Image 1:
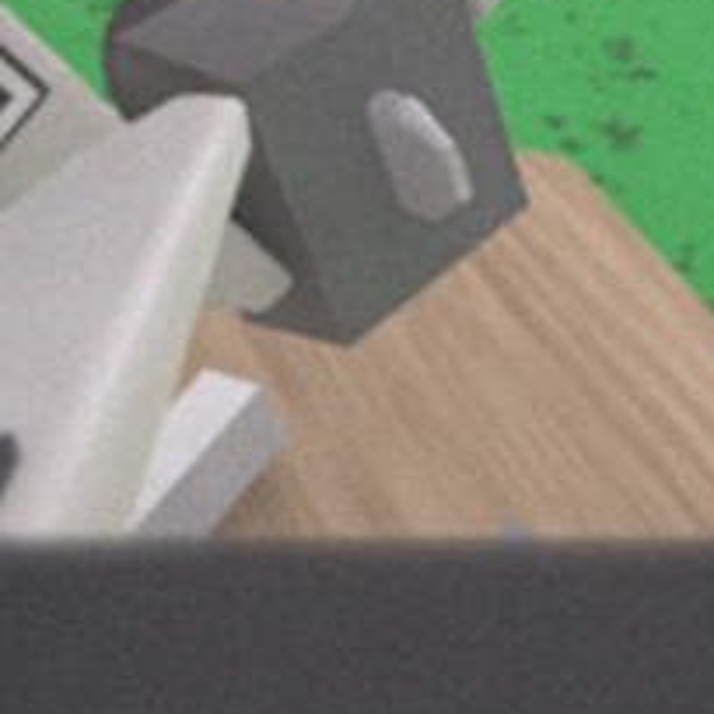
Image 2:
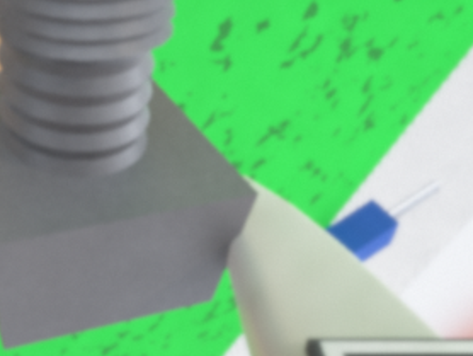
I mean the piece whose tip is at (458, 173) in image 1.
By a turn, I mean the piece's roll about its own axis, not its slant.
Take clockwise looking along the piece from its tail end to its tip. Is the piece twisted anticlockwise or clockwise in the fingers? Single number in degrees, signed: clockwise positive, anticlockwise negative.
-20
